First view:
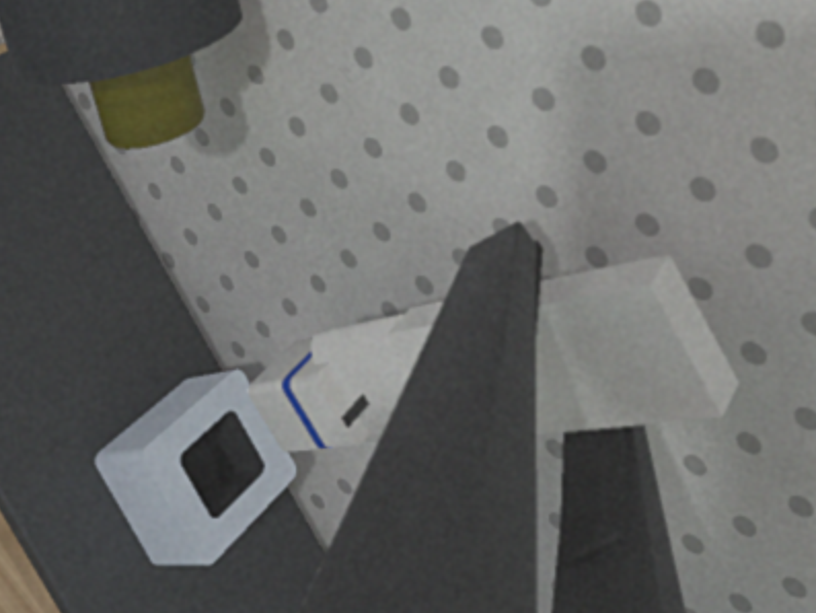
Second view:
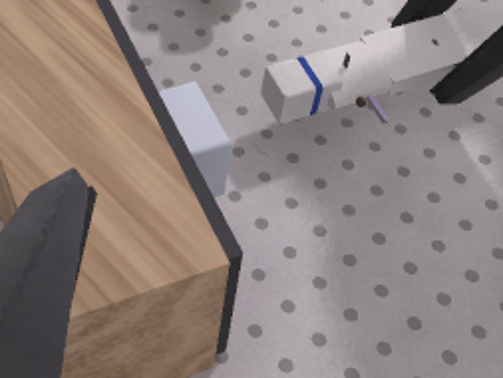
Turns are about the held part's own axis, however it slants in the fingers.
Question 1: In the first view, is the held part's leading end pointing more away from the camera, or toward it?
away
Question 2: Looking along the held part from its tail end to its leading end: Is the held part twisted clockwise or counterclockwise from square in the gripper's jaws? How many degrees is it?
8 degrees clockwise
